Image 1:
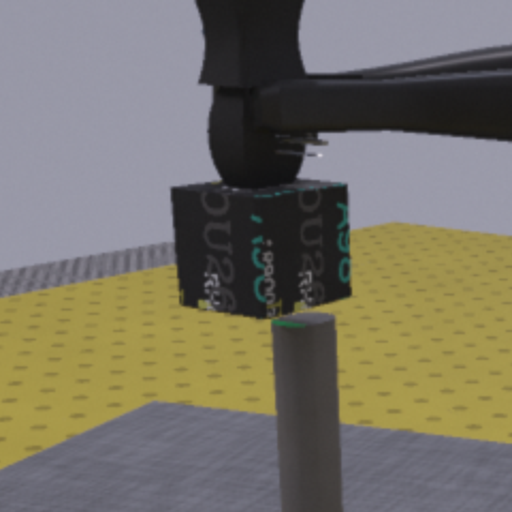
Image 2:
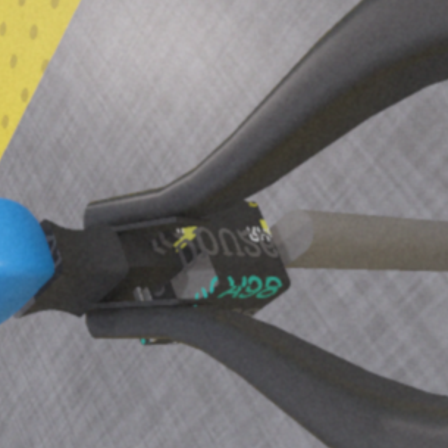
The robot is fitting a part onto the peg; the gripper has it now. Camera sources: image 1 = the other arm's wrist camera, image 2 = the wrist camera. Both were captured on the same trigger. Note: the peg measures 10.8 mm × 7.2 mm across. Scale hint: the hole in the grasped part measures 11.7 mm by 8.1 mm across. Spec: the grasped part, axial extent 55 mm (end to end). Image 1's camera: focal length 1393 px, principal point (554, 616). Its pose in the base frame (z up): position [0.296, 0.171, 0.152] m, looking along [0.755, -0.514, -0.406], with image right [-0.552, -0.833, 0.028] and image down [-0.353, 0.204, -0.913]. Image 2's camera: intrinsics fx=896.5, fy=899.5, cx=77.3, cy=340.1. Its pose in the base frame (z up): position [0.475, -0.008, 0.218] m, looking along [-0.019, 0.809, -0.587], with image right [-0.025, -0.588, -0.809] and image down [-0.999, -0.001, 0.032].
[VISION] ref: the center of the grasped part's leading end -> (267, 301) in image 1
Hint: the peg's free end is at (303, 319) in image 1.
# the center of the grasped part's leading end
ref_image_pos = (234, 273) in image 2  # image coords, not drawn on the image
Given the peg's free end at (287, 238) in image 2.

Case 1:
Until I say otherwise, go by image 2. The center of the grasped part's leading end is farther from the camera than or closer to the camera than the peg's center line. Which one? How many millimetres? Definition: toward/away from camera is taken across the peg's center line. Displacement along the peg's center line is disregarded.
7 mm farther
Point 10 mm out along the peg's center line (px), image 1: (300, 249)
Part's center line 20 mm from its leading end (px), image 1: (258, 152)
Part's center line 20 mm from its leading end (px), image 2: (140, 272)

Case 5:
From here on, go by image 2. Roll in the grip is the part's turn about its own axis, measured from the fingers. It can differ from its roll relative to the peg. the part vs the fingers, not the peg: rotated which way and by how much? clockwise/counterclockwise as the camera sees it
counterclockwise, 27°

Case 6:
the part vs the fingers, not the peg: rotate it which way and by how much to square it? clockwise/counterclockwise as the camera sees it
clockwise, 27°
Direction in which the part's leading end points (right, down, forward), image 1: [-0.03, 0.91, 0.41]
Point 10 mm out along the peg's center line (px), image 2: (243, 236)
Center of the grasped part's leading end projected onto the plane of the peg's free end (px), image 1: (269, 331)

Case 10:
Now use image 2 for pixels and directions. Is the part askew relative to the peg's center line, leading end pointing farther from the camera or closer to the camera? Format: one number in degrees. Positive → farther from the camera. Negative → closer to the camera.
0

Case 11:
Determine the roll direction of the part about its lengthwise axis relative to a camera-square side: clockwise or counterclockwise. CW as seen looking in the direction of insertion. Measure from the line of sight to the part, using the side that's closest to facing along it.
Counterclockwise
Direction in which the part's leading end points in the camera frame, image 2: [0.81, -0.03, 0.59]
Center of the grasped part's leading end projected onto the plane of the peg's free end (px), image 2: (252, 274)

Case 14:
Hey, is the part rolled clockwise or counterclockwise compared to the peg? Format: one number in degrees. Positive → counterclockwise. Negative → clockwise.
-1

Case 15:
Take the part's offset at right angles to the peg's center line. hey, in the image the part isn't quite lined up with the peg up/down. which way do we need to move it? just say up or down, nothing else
up

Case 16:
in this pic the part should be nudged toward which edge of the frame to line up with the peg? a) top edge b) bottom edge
a
